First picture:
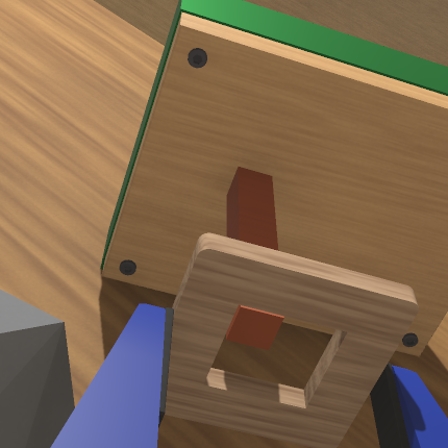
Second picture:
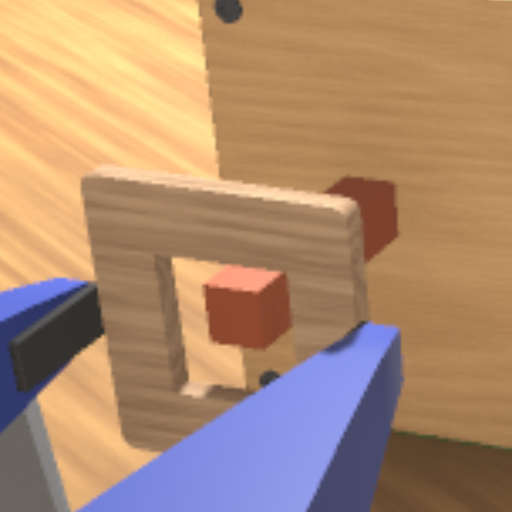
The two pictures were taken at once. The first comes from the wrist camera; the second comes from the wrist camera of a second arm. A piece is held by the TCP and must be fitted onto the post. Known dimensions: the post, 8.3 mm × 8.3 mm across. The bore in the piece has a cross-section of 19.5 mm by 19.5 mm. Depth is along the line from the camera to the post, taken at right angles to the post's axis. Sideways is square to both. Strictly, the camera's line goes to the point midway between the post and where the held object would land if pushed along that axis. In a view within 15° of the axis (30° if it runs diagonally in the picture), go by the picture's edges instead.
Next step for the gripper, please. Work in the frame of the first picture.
It's lined up and straight, so slide it straight on.
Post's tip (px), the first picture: (254, 328)
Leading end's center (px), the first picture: (272, 340)
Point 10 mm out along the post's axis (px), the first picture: (256, 368)
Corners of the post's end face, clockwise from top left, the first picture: (240, 306), (284, 317), (268, 350), (226, 339)
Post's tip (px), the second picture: (233, 317)
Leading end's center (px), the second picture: (243, 322)
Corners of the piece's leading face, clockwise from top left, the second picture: (94, 162), (360, 198), (383, 472), (138, 433)
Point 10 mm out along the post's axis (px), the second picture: (201, 343)
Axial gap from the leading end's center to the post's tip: 3 mm
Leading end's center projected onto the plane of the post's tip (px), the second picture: (252, 315)
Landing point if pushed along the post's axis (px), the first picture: (271, 329)
